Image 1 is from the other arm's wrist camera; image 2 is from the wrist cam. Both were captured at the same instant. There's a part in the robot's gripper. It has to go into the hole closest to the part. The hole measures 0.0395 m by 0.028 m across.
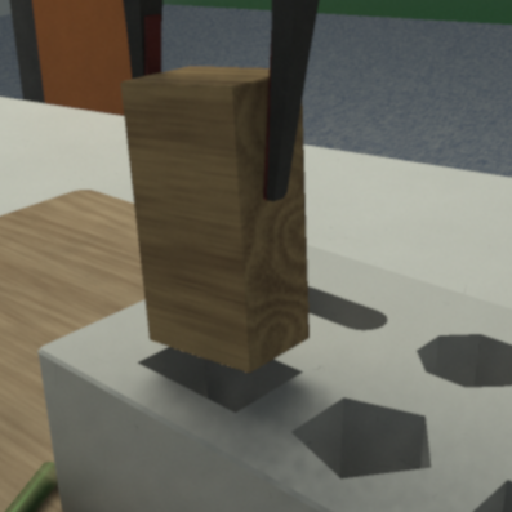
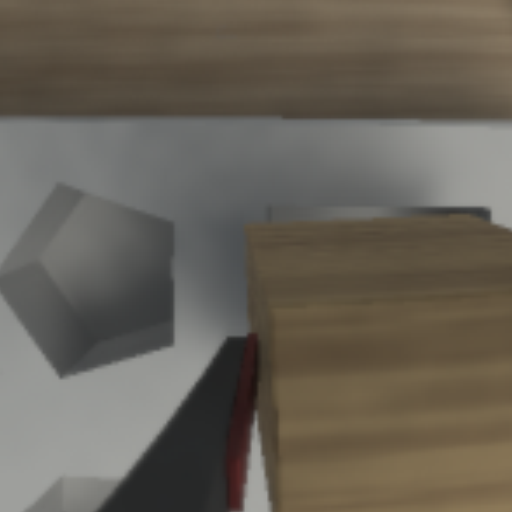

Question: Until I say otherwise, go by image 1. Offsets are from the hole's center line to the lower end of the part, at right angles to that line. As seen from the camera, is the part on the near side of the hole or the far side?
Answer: near
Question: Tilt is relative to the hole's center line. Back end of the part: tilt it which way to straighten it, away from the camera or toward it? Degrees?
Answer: Toward the camera, 4°
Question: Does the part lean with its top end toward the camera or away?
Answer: away
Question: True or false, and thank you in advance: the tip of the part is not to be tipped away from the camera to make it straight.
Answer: False
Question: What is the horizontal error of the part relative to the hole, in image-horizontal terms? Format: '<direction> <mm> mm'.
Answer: right 2.9 mm
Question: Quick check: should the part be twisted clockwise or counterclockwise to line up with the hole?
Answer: clockwise
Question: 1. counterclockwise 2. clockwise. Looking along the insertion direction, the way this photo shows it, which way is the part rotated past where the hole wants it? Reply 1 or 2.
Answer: 1
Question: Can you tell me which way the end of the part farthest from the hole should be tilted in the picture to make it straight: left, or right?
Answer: Right
